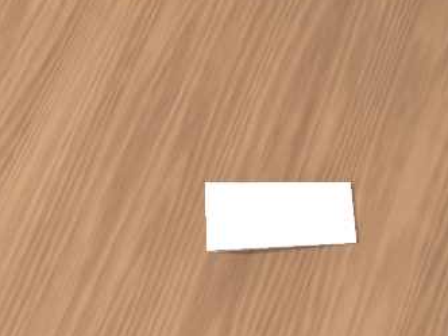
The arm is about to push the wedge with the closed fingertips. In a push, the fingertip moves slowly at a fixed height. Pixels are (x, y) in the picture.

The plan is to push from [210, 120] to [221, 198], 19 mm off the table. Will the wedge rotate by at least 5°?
Yes
